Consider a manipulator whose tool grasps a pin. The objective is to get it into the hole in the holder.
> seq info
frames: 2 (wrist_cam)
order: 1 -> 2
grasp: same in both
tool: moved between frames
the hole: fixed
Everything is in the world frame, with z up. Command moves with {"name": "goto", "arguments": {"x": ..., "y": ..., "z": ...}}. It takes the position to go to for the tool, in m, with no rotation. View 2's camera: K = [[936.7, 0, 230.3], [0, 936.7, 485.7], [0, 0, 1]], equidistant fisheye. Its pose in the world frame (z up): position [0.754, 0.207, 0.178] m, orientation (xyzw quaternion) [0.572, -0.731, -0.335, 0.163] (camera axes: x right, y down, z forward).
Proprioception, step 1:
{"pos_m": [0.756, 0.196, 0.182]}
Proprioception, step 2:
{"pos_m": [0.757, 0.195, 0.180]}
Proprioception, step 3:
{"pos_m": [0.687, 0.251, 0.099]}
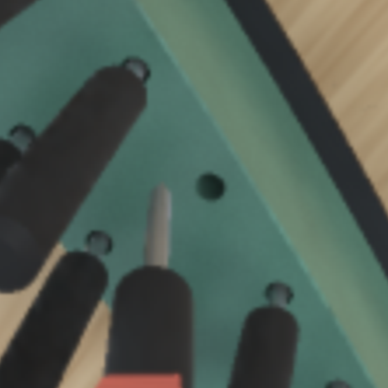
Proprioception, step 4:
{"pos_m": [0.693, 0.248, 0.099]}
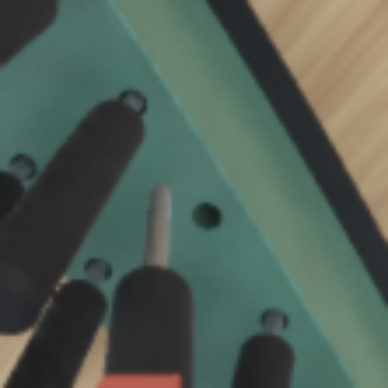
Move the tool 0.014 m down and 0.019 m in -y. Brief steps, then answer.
Now at [0.693, 0.248, 0.099]
Move by [0.000, -0.019, -0.014]
x: 0.693 + 0.000 = 0.693
y: 0.248 - 0.019 = 0.229
z: 0.099 - 0.014 = 0.085
Answer: {"name": "goto", "arguments": {"x": 0.693, "y": 0.229, "z": 0.085}}

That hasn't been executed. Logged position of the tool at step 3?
[0.687, 0.251, 0.099]
